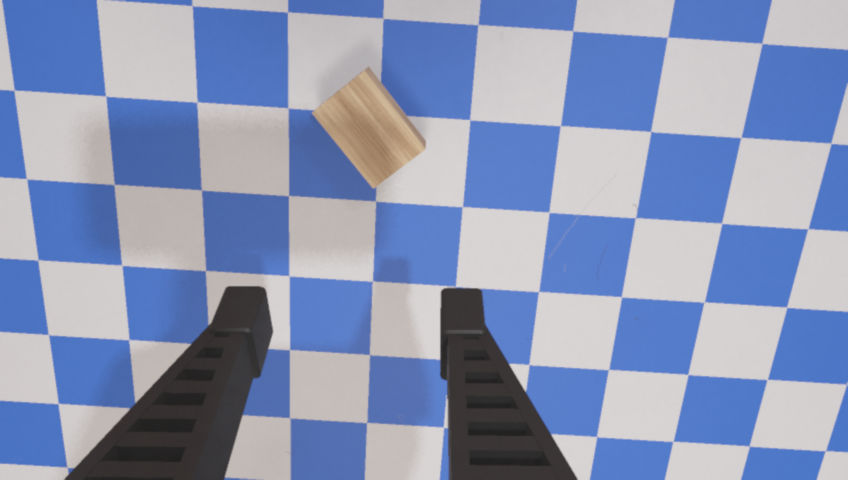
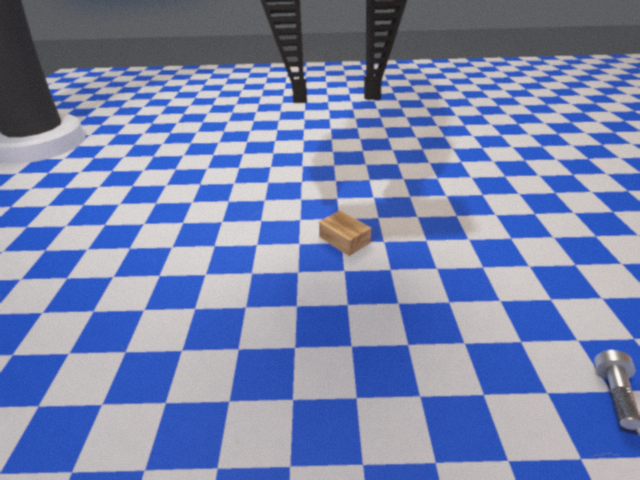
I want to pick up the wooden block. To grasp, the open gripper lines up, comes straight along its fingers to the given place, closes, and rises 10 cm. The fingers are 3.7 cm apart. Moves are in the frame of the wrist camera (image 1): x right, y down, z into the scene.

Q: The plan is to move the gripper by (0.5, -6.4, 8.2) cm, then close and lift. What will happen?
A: A finger hits the wooden block on the way in.

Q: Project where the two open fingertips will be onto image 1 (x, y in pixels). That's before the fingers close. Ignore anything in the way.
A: (339, 98) and (447, 98)

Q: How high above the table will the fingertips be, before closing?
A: -0.7 cm

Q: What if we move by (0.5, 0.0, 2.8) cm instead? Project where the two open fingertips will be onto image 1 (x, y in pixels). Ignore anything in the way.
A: (313, 298) and (455, 299)

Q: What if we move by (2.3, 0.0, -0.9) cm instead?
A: (372, 314) and (553, 316)

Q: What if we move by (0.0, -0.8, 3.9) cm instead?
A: (302, 264) and (436, 265)
